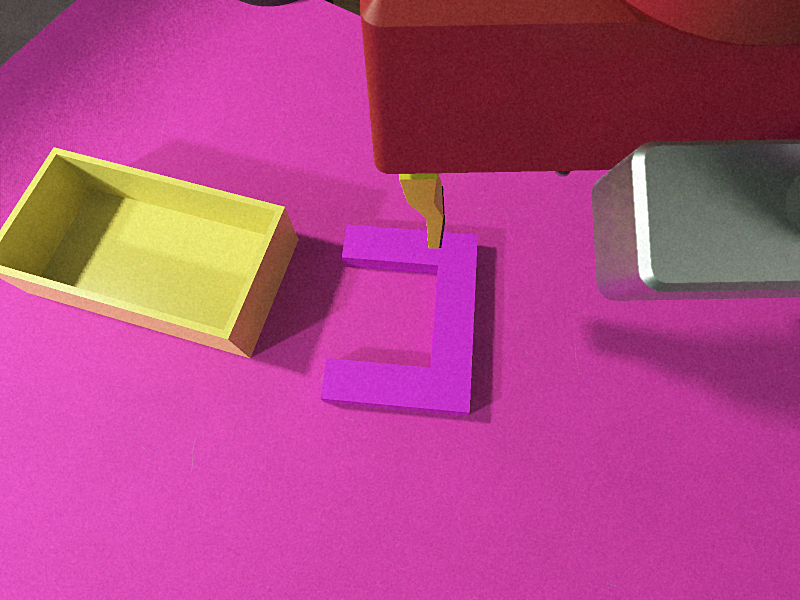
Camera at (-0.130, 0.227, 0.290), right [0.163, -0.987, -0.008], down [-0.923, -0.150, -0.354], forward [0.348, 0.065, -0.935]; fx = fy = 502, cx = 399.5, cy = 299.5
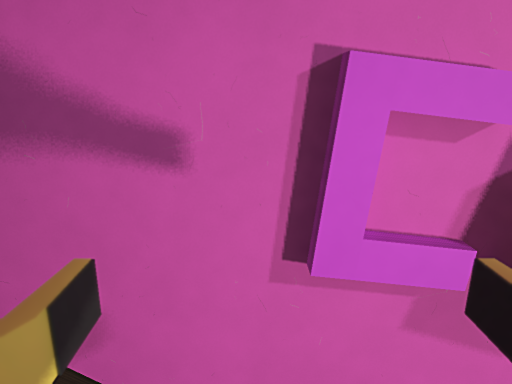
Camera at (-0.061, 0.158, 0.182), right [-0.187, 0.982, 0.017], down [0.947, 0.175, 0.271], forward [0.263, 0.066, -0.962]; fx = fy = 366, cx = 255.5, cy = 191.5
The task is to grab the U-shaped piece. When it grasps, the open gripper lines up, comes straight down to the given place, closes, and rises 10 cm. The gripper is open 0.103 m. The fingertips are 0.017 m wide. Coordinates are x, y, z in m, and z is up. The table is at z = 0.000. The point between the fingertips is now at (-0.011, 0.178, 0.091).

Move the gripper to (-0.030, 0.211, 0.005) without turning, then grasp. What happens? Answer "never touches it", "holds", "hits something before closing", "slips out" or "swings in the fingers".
holds

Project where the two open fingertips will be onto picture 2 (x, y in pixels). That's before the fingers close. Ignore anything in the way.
(239, 172) and (446, 172)

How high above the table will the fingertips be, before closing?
0.005 m

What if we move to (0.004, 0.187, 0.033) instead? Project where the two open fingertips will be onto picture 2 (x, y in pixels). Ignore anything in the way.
(168, 251) and (401, 251)

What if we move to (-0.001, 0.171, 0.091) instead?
(70, 314) and (433, 313)

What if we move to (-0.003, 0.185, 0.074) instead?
(140, 285) and (451, 284)
